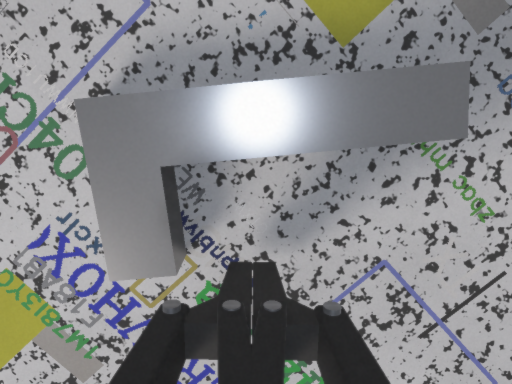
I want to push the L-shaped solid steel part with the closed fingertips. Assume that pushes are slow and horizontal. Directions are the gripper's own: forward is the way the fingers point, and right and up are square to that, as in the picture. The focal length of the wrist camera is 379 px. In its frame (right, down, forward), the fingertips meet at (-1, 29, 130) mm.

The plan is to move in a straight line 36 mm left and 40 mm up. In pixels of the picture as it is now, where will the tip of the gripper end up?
(139, 157)

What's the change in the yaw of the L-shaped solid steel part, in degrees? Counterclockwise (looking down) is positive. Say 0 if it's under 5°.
-21
